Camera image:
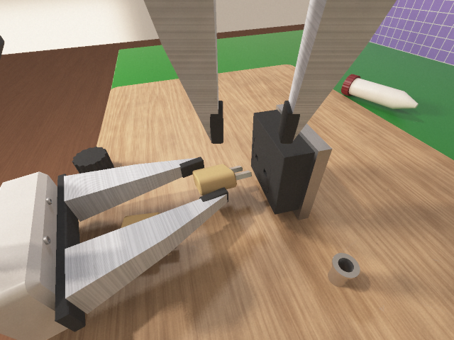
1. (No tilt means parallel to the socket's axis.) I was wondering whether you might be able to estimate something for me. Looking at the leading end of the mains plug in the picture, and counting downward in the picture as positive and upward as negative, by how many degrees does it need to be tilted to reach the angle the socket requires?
+3°
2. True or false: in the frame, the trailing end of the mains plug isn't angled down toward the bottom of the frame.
False
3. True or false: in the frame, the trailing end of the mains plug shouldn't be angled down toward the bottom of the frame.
True
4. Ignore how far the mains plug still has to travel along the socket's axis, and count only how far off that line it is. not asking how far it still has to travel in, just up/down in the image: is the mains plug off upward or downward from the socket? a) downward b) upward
a
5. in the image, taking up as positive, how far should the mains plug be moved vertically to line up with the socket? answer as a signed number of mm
+3 mm
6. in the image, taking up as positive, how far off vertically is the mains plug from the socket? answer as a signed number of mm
-3 mm
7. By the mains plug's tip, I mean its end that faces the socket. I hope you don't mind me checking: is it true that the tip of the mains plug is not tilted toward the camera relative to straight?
Yes
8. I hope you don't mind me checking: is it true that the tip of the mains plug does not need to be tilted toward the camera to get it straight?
No
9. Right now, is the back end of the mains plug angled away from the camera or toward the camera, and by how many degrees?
Toward the camera, 4 degrees
